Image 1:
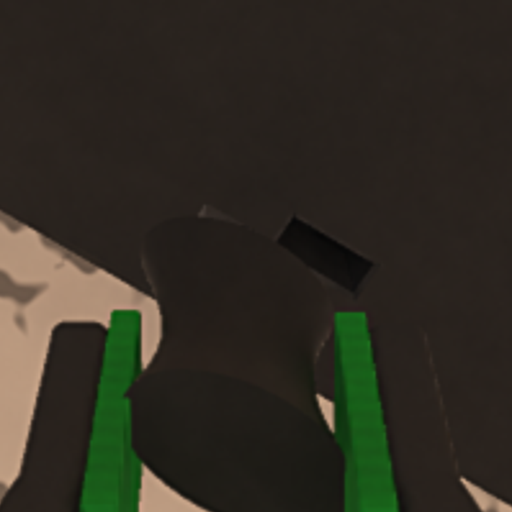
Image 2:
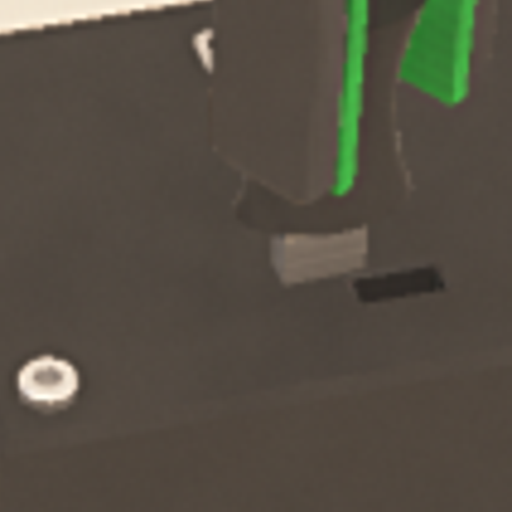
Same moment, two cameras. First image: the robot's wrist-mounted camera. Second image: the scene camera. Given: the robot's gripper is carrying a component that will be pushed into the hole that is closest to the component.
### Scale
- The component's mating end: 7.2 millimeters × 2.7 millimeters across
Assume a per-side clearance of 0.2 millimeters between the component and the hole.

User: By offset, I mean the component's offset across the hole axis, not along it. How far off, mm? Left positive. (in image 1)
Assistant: 6.5 mm
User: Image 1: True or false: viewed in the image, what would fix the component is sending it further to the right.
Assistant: True
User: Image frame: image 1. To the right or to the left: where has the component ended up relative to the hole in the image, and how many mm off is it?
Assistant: To the left, 6.5 mm
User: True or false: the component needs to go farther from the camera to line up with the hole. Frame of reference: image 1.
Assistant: True
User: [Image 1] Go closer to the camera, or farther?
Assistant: Farther.
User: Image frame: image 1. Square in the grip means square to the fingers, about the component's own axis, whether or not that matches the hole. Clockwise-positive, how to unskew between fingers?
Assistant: -31°
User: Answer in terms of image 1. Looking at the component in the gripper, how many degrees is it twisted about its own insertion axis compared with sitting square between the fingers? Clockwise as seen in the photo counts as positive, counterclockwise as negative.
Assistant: 31°
